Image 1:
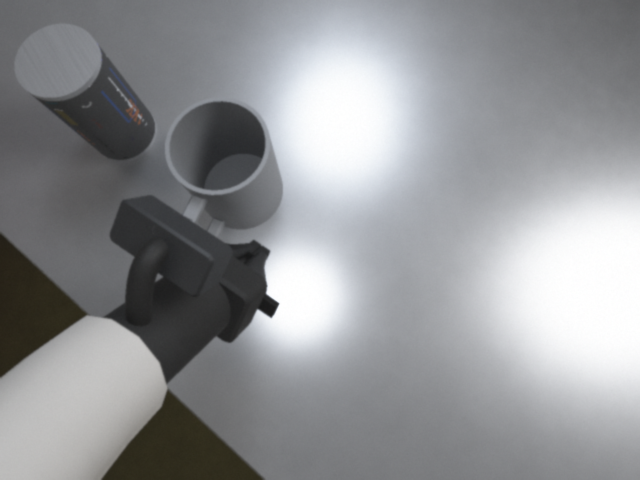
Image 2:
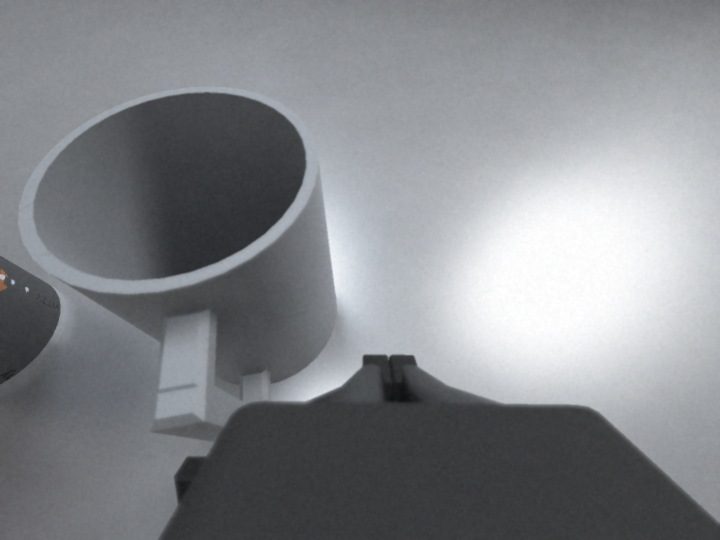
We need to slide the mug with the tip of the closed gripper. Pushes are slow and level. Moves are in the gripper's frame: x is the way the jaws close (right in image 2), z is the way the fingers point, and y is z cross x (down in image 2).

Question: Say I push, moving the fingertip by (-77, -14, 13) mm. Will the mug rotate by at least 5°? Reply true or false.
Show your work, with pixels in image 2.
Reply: The push goes from (388, 368) to (186, 315).
In image 2, it goes mostly left.
The center of mass is at (239, 282). Projected to the push's height, it's at (232, 271).
The push's line passes below the center of mass.
Pushing left, below the center of mass, turns it clockwise.
Answer: true

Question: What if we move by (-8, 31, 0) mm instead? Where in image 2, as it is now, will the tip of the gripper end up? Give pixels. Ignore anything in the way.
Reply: (364, 442)

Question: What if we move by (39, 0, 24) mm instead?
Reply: (475, 341)

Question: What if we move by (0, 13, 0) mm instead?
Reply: (387, 401)

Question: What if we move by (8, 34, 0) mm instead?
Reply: (405, 450)

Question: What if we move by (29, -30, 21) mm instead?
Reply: (459, 272)

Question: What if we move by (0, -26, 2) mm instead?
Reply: (390, 296)
